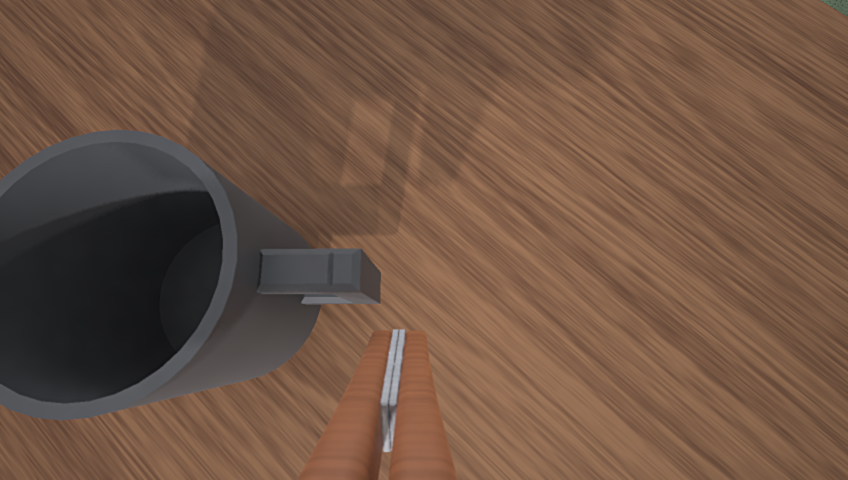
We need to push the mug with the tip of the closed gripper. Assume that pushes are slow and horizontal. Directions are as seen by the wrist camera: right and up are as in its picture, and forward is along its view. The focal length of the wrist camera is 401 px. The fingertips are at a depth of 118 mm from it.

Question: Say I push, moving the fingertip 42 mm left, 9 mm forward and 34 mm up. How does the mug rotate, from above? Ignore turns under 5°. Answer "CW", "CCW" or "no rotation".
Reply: CCW

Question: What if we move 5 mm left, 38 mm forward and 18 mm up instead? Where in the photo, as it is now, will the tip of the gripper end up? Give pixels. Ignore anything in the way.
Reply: (394, 277)

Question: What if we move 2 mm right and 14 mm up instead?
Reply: (405, 303)

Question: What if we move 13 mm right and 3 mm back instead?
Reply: (446, 352)

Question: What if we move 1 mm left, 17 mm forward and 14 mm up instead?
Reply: (400, 292)

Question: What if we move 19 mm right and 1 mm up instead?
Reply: (464, 346)

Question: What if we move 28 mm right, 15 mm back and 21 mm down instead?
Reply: (505, 446)

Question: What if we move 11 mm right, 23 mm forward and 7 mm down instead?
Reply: (434, 352)
